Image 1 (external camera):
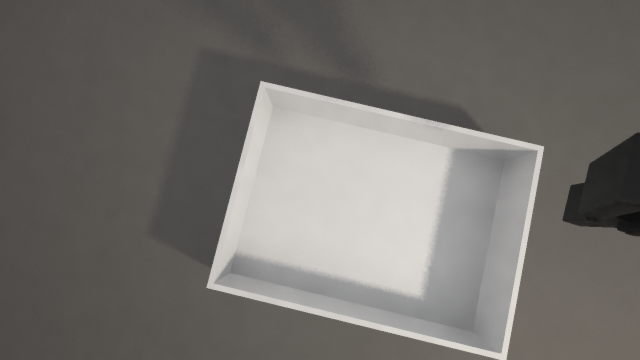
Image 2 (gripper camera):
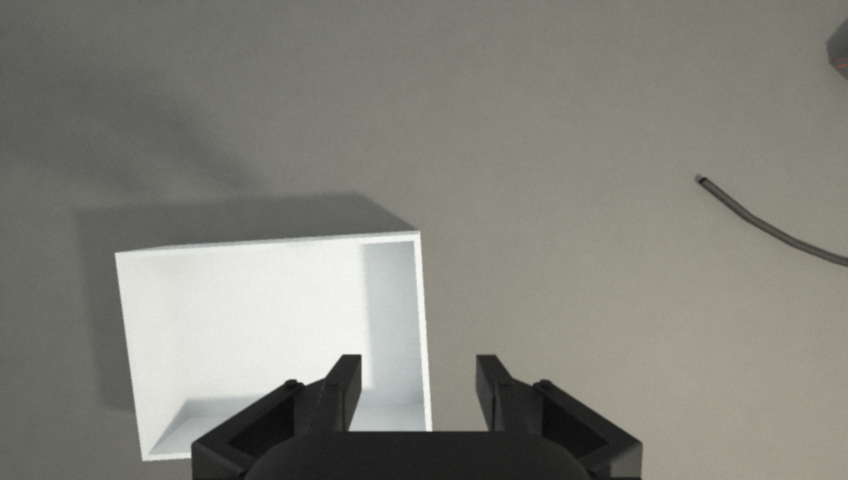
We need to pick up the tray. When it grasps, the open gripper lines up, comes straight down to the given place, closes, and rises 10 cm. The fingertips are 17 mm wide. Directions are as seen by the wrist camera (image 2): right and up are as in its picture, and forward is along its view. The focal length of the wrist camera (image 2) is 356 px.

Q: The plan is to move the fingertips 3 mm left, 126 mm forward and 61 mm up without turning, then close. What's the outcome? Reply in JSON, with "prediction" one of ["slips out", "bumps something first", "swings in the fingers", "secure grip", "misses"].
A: {"prediction": "bumps something first"}

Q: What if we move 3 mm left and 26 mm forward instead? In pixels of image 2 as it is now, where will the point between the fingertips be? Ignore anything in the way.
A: [414, 355]

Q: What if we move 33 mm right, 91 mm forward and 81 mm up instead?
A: [467, 211]

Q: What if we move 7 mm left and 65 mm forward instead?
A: [410, 334]

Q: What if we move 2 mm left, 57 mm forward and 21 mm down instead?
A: [416, 371]

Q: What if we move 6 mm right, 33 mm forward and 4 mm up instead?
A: [431, 343]

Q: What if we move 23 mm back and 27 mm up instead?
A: [418, 325]

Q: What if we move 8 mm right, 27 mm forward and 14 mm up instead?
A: [434, 327]
